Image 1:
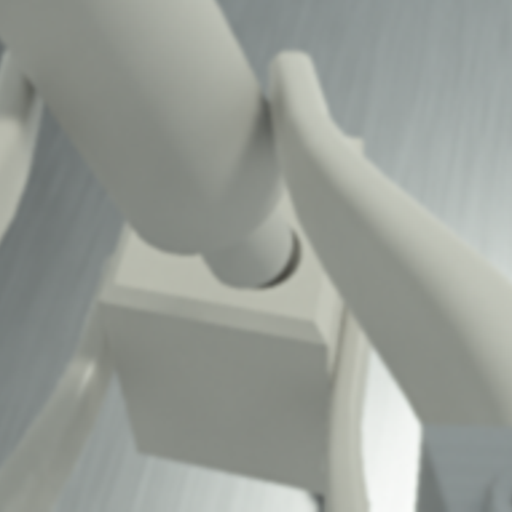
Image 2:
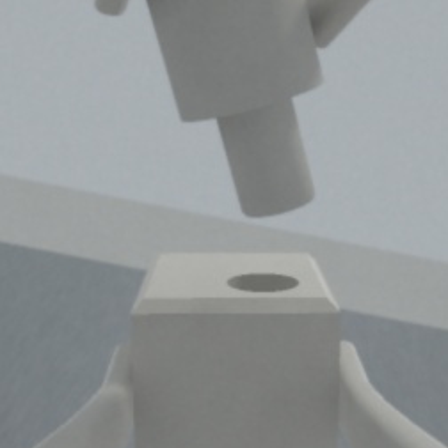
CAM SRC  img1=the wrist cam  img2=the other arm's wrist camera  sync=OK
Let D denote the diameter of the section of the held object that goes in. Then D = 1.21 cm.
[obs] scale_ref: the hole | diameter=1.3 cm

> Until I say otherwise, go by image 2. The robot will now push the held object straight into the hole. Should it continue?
No. Tilt the held object's rear end 15 degrees to the right and 5 degrees away from the viewer, pivoting on its tip. Move the held object 3 mm to the left and 10 mm away from the viewer. Then guide it straight in.
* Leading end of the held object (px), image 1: (250, 250)
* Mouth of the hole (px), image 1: (258, 251)
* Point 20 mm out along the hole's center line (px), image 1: (249, 166)
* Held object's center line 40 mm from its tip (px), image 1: (136, 61)
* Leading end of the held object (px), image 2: (279, 204)
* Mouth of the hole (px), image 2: (262, 282)
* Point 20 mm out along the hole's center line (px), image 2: (263, 170)
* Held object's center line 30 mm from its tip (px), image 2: (230, 18)
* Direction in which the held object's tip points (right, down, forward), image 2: [0.27, 0.93, 0.26]
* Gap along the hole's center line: 16 mm
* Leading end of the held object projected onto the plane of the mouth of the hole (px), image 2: (278, 298)
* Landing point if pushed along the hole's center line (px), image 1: (258, 314)

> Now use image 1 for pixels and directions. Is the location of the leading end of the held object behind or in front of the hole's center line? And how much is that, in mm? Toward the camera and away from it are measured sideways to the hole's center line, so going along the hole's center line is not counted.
In front, 10 mm

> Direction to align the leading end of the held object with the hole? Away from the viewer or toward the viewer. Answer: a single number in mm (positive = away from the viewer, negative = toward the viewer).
10

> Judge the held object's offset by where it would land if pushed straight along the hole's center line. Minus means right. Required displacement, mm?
-1 mm

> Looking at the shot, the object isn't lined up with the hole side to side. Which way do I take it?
Right
